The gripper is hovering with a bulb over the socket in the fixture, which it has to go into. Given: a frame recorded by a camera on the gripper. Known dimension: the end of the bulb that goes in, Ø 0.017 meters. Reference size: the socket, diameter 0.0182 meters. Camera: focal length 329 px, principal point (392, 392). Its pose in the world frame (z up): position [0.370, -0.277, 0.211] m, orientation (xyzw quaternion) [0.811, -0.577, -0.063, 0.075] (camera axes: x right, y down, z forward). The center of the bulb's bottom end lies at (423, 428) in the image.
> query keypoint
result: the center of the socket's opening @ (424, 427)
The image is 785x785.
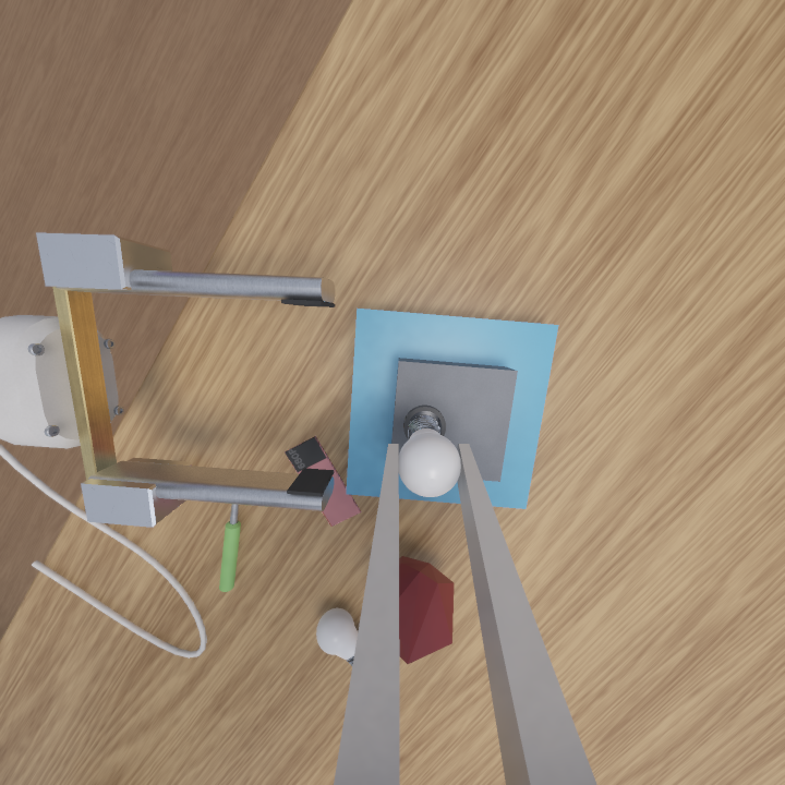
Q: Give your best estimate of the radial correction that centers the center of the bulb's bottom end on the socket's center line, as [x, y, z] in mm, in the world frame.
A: [0.3, -1.0, 0.0]

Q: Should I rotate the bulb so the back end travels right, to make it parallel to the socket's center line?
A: Yes

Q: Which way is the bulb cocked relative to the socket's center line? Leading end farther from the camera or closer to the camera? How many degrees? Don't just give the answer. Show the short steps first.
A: Leading end at (423, 428)
30 mm back along its center line: (428, 458)
If it were straight, that would be at (428, 449)
The difference has a component of 9.3 px farther from the camera
At about 2.13 px/mm, that's 9.3 / 2.13 = 4.4 mm
Its back end leans asin(4.4 / 30) = 8° that way, so its leading end points closer to the camera
=> 8 degrees closer

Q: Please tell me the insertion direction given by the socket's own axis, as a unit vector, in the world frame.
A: [0.00, 0.00, -1.00]

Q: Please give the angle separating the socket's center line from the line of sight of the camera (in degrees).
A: 18

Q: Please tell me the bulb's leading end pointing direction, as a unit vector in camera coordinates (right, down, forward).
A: [0.02, -0.34, 0.94]

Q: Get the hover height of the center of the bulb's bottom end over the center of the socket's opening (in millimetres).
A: 2.2

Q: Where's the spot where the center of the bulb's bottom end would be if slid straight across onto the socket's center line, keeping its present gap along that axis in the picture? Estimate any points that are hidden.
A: (425, 428)

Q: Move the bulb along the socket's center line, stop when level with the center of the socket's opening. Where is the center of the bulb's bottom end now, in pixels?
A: (423, 427)
